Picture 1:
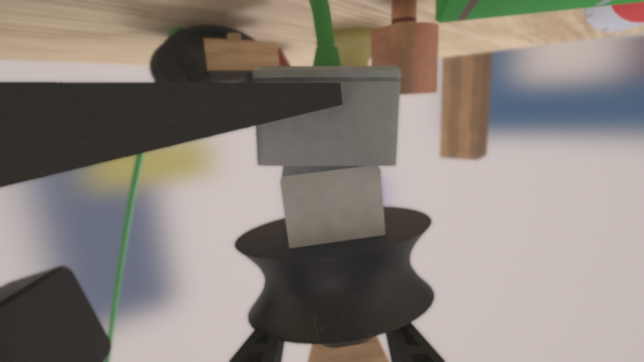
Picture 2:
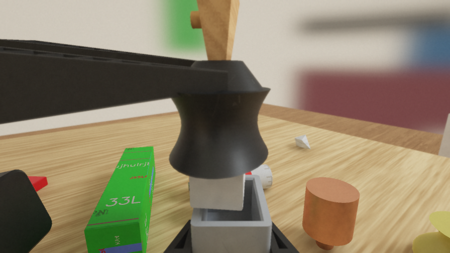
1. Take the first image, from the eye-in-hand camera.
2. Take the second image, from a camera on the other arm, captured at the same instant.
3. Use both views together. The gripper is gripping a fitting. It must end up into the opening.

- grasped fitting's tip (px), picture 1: [326, 164]
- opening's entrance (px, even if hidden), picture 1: [326, 156]
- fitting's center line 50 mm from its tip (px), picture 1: [343, 319]
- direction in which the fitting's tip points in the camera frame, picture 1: [-0.11, -0.97, -0.23]
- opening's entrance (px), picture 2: [230, 196]
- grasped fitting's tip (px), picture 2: [220, 192]
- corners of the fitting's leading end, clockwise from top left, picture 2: [204, 179], [243, 181], [241, 210], [191, 207]
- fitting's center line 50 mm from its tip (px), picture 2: [220, 70]
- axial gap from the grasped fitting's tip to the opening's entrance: 2 mm
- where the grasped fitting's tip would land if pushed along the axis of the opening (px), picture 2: [220, 196]
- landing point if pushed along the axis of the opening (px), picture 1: [326, 158]
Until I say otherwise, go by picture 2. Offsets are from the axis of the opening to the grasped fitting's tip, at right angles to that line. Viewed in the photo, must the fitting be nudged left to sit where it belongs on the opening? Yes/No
No
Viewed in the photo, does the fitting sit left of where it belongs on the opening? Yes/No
Yes
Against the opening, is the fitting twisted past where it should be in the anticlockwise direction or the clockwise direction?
clockwise
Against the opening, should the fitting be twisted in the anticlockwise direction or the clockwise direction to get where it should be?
anticlockwise
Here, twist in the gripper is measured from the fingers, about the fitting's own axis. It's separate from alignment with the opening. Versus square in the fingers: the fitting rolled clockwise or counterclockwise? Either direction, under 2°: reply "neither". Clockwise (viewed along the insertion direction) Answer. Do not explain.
clockwise
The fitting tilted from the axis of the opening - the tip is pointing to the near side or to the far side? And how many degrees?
near side, 6°
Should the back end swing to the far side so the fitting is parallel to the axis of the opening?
no
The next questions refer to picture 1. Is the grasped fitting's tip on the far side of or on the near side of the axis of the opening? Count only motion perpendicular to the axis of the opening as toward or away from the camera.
near side
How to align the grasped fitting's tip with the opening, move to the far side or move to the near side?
far side
